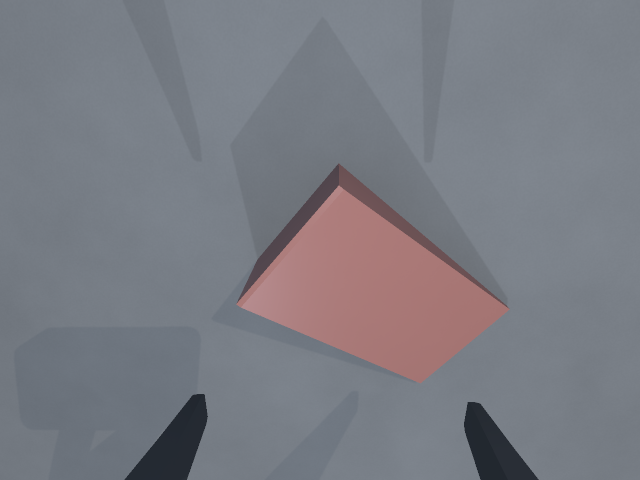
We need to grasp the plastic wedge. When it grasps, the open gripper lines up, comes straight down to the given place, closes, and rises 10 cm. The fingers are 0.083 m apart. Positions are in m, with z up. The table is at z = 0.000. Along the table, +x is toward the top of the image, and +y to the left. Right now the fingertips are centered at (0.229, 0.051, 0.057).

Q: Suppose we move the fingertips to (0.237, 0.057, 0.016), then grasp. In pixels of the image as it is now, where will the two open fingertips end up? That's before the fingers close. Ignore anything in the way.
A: (223, 315) and (423, 319)

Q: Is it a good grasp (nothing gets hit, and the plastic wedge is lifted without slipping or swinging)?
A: No

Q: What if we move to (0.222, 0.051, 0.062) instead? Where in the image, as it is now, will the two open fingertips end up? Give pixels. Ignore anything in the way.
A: (203, 434) and (467, 443)

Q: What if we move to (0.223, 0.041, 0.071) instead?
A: (228, 458) and (514, 469)
